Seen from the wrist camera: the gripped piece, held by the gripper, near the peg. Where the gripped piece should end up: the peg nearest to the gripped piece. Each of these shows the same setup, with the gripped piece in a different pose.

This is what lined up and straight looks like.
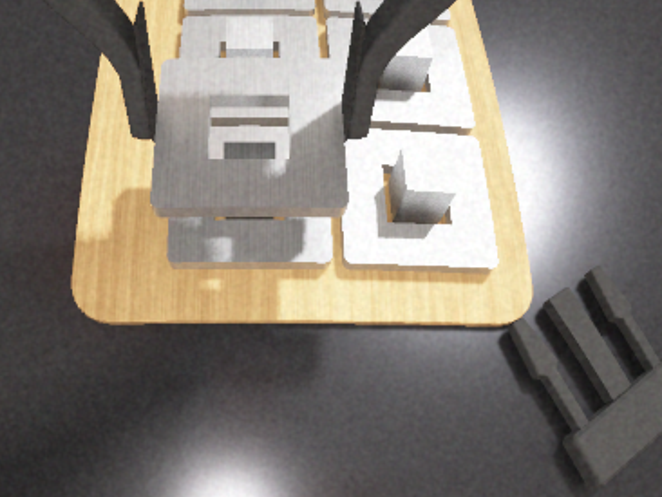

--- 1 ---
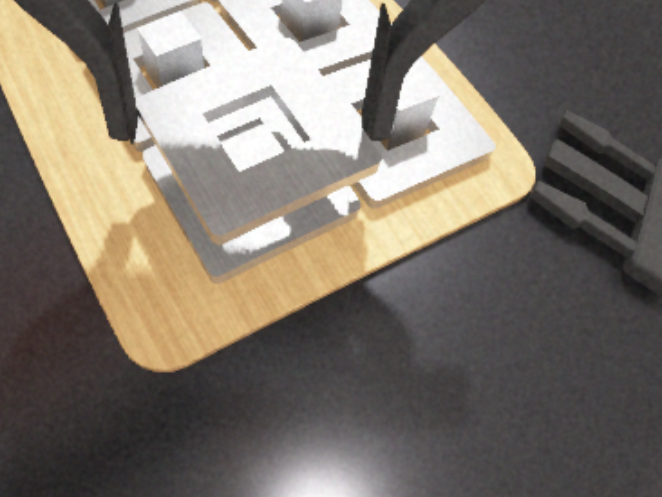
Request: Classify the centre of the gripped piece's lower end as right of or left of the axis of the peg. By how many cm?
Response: right, 0.14 cm

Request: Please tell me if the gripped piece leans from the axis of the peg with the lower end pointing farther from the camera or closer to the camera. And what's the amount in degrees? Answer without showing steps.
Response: farther, 2°

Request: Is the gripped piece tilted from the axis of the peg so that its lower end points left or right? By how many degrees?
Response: 0°
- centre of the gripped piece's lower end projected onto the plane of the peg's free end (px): [255, 145]

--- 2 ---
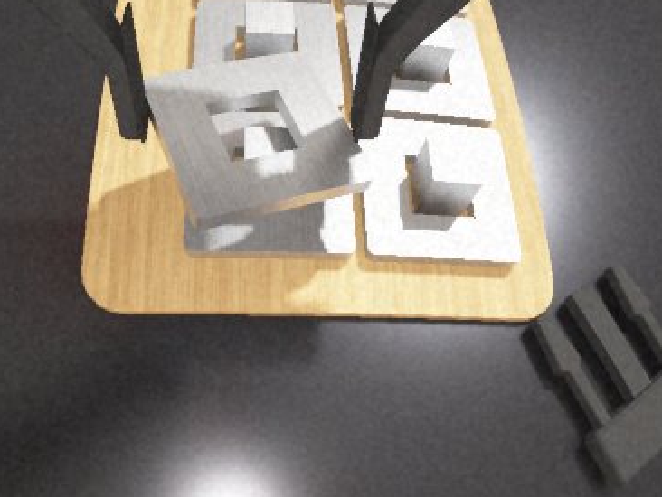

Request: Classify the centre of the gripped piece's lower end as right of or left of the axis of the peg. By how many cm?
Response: left, 0.43 cm

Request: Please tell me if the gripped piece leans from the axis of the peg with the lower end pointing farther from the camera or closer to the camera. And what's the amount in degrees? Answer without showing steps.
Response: closer, 6°

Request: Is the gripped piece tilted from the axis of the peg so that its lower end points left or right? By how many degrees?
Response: left, 5°
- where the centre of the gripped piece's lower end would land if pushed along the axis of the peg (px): [252, 148]

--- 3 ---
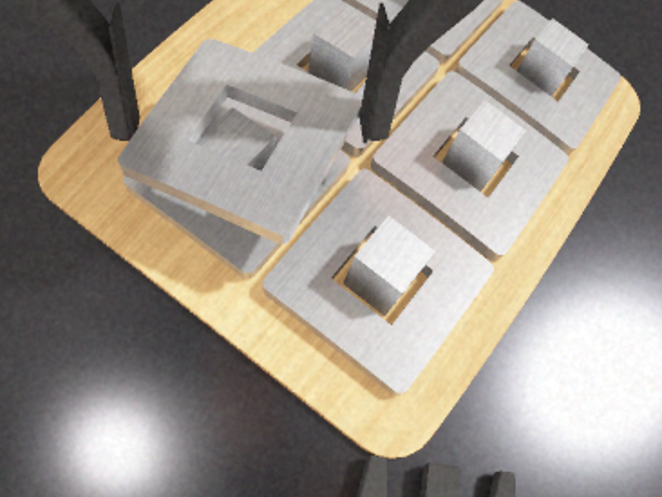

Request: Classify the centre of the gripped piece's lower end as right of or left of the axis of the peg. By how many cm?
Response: right, 0.16 cm

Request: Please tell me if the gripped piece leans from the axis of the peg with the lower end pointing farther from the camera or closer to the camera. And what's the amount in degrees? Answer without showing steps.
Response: closer, 2°

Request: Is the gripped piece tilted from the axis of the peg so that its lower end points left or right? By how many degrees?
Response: 0°
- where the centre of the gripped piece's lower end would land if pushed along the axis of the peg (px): [243, 140]

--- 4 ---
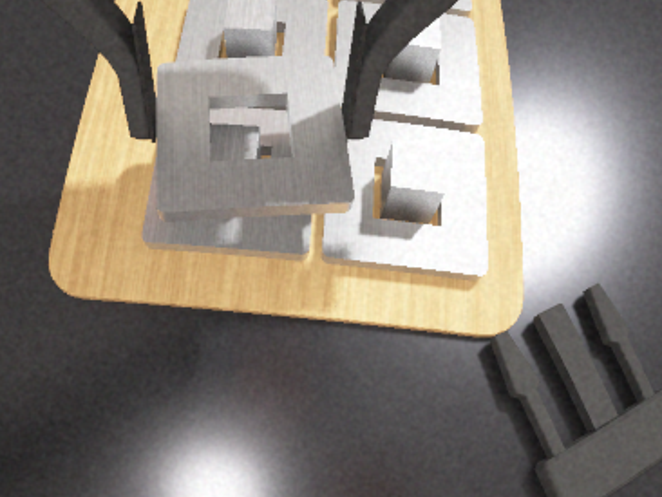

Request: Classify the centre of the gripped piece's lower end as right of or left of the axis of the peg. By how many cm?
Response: right, 0.45 cm

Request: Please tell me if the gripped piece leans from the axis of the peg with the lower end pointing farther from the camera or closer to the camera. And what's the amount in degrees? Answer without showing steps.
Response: closer, 2°

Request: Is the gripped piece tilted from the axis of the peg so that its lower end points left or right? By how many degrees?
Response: left, 3°
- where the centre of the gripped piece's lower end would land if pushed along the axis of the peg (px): [251, 149]

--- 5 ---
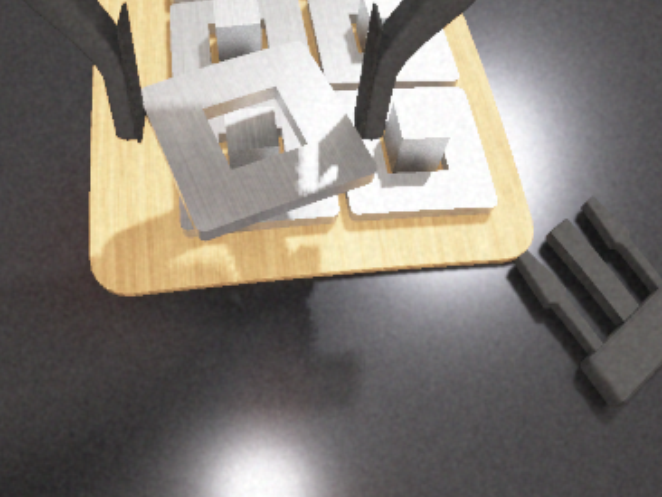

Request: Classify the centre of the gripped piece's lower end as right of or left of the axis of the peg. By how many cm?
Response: right, 0.06 cm

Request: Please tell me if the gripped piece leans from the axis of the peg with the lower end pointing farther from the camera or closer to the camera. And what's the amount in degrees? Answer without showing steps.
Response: 0°

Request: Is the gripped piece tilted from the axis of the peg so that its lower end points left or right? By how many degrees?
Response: left, 2°
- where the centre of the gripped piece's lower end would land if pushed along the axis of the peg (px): [255, 167]

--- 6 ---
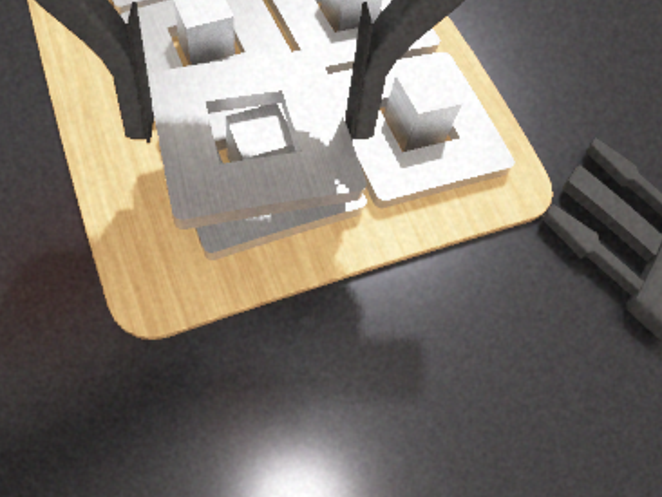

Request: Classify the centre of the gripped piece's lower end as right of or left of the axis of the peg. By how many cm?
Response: left, 0.18 cm

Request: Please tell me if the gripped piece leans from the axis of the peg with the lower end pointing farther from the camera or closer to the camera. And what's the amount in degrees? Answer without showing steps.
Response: closer, 1°

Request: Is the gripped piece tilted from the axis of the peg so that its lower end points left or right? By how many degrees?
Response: left, 2°
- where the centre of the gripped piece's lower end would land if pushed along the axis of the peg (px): [251, 140]

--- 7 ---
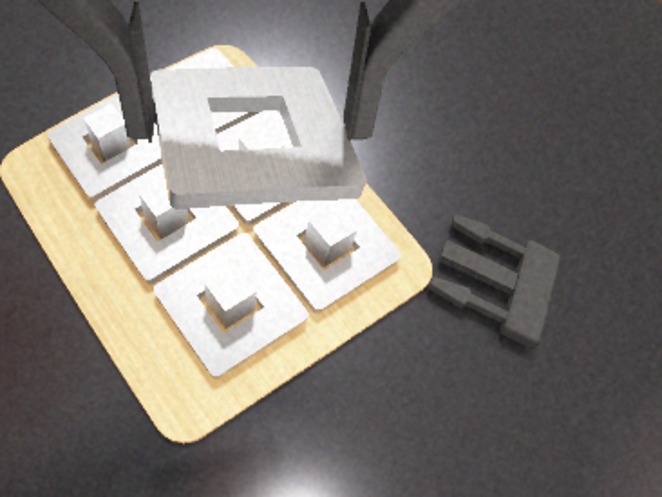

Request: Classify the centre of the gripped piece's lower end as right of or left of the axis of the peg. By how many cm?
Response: right, 0.40 cm

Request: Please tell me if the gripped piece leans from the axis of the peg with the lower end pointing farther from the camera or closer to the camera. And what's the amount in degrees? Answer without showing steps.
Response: closer, 10°

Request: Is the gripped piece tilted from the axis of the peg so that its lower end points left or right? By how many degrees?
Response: left, 6°
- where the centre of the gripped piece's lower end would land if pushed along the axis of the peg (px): [243, 282]
